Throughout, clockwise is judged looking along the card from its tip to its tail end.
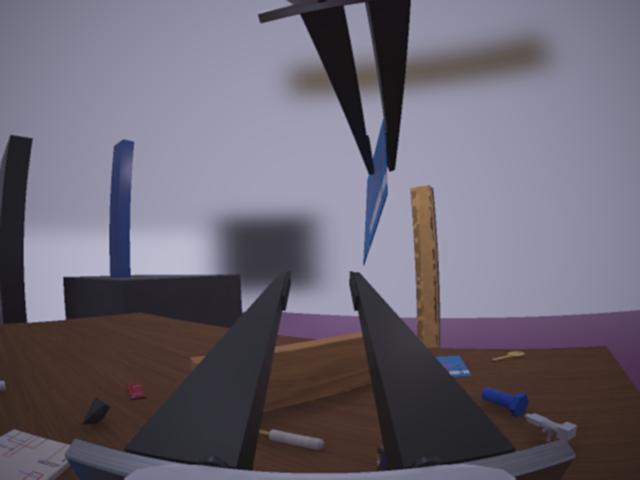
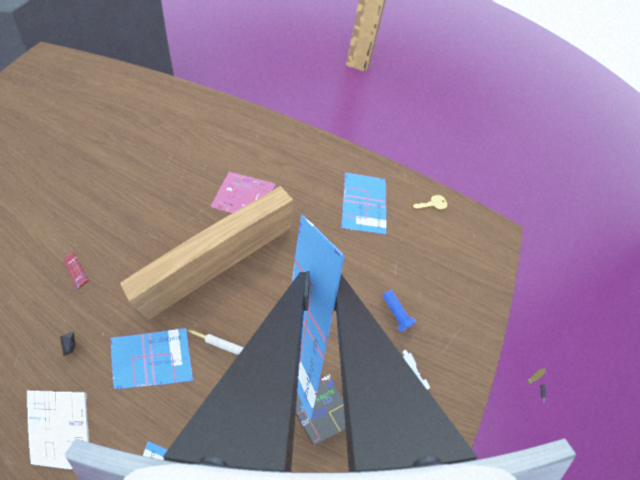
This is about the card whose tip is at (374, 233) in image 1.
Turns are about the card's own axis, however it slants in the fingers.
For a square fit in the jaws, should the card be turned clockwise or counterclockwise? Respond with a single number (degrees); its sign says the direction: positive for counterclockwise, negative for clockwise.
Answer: 19
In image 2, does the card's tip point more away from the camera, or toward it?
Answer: Away
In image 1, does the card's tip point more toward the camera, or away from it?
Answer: Toward
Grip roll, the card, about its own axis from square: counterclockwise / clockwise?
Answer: Clockwise
